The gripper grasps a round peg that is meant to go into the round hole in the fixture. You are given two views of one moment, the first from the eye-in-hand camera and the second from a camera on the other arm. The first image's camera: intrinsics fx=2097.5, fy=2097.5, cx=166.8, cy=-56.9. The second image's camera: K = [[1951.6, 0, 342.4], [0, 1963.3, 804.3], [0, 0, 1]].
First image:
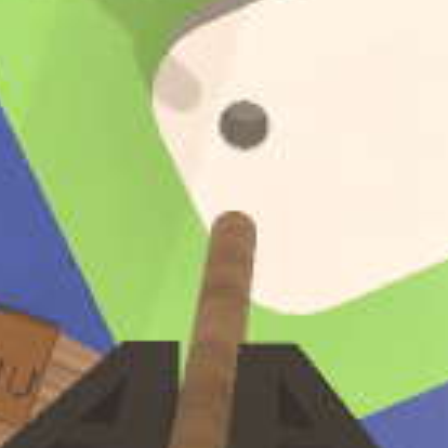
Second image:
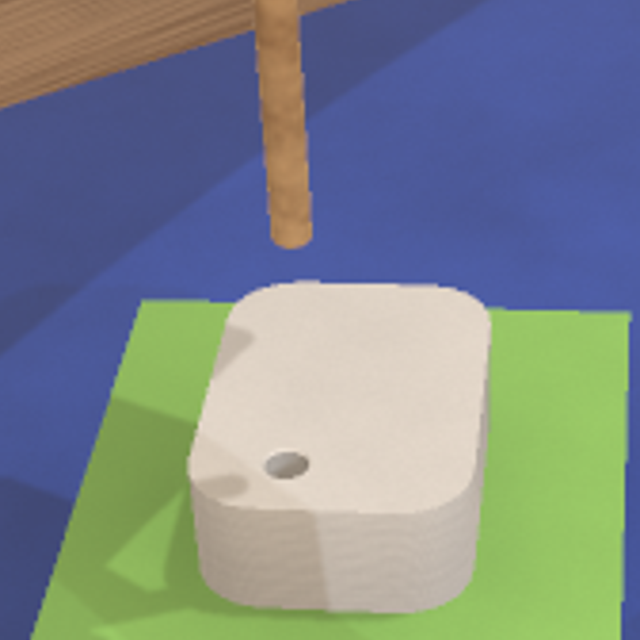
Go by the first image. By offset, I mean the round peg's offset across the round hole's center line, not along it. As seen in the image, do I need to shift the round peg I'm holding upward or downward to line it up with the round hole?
upward
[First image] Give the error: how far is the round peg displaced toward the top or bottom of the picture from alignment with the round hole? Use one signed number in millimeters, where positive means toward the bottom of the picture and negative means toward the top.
+3 mm
